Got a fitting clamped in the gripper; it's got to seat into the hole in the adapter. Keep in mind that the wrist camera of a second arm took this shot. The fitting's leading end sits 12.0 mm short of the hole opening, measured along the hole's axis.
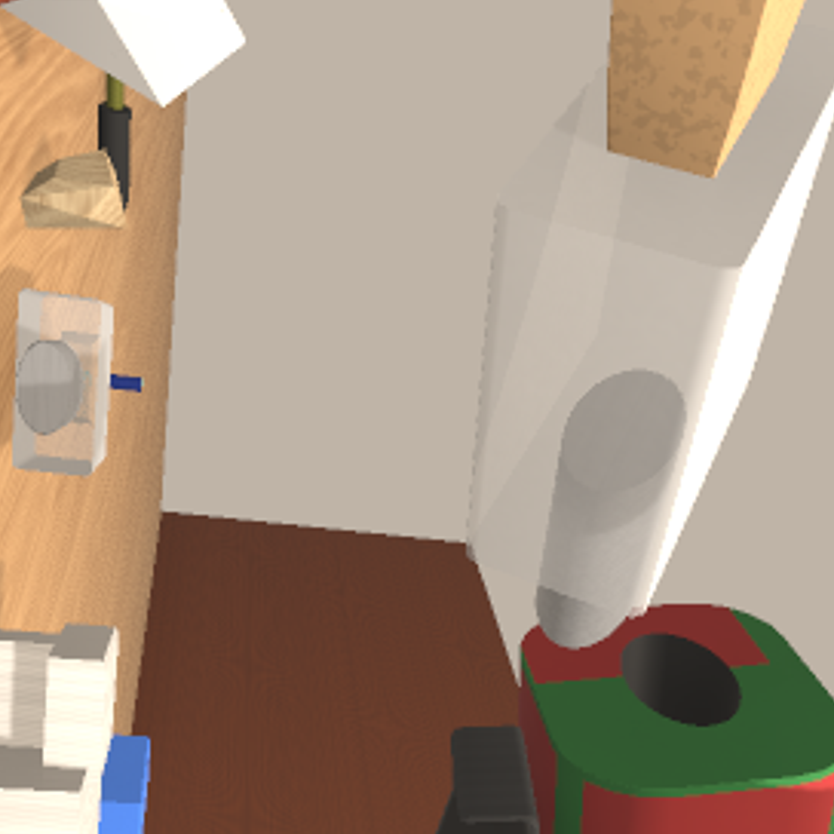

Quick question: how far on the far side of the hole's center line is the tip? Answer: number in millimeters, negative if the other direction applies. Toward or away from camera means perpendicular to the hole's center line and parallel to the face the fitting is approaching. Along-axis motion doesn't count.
-5.8
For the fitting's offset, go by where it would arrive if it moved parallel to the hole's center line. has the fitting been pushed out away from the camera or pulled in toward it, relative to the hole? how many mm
pulled in toward the camera, 5.8 mm
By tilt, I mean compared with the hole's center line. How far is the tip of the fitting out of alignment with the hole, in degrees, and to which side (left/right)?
7.3 degrees, left
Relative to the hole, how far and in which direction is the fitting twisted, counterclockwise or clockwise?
It's twisted 31.8° clockwise.
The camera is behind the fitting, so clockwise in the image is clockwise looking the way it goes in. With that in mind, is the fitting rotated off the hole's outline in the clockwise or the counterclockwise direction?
It's rotated off in the clockwise direction.
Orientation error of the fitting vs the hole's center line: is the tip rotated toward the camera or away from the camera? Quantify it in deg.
20.3° away
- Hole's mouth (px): [679, 676]
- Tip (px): [589, 589]
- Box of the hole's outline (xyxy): [620, 633, 741, 726]
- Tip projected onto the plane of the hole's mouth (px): [582, 699]
